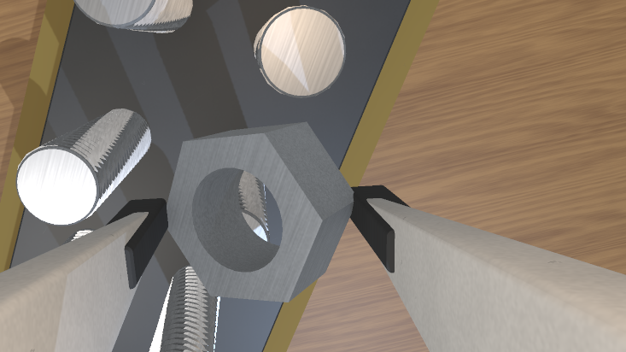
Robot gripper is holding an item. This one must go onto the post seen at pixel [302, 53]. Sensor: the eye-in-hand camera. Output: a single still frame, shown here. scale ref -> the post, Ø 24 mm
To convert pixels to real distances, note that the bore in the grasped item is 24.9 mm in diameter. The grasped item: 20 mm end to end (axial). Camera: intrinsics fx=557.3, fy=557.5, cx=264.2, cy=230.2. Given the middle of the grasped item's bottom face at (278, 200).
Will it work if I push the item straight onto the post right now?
Not yet. Swing the item's tail end 32° to the right, pivoting on its leading end. Shift the item 6.7 mm to the right and 36.1 mm toward the top of the picture. Then guide it straight on.
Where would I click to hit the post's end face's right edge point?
(343, 53)
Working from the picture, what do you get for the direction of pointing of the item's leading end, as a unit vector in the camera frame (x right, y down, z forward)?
[0.51, -0.28, 0.82]
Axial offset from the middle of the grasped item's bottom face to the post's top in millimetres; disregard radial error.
Can't tell exactly when looking along the axis: roughly 2 to 18 mm. A look from the side would settle it.
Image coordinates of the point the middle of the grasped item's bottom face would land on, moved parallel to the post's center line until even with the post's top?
(276, 187)
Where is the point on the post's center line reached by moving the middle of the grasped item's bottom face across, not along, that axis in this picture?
(307, 54)
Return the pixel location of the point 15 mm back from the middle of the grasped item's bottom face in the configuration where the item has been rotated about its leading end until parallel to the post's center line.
(281, 217)
